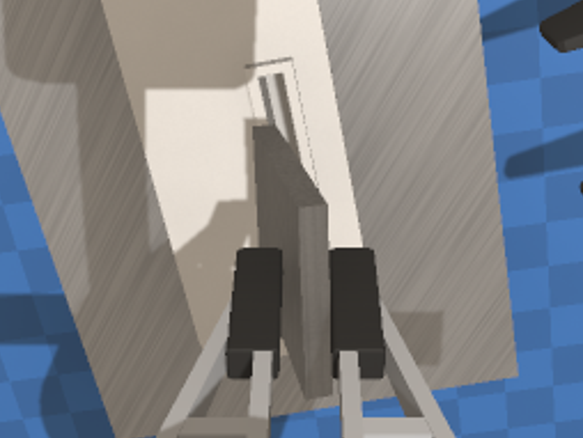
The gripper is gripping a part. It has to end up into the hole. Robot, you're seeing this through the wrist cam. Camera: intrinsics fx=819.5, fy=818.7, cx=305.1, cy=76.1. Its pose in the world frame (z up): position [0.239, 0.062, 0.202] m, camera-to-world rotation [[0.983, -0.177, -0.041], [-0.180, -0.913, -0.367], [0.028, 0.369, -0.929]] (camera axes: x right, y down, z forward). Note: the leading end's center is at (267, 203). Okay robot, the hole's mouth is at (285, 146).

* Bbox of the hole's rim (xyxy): [258, 73, 311, 215]
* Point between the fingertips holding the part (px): (305, 261)
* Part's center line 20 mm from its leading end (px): (284, 239)
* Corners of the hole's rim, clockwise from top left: (258, 77), (282, 73), (311, 211), (288, 215)
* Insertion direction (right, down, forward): [-0.03, -0.37, 0.93]
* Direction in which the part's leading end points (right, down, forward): [-0.23, -0.24, 0.94]
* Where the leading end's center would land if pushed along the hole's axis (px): (268, 168)
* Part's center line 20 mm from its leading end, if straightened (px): (266, 250)
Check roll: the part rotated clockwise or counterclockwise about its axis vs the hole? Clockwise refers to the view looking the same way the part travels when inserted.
Clockwise
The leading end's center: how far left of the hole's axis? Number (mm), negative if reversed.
+4.3
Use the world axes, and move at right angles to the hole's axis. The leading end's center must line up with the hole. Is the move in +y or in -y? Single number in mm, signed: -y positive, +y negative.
-5.2
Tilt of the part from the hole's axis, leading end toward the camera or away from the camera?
Away
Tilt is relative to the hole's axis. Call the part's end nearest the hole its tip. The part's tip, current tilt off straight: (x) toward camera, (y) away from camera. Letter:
y
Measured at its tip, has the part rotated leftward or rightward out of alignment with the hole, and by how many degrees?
Leftward, 11°
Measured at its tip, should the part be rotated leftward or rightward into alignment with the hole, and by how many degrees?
Rightward, 11°
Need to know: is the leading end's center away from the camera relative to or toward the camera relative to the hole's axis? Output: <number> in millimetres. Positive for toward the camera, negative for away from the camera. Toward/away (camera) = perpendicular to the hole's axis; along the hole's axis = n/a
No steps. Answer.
-6.2
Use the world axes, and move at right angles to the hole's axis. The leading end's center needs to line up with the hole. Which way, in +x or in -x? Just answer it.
+x
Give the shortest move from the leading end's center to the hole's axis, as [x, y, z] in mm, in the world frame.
[5.5, 5.2, 0.0]
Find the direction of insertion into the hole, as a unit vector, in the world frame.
[0.00, 0.00, -1.00]
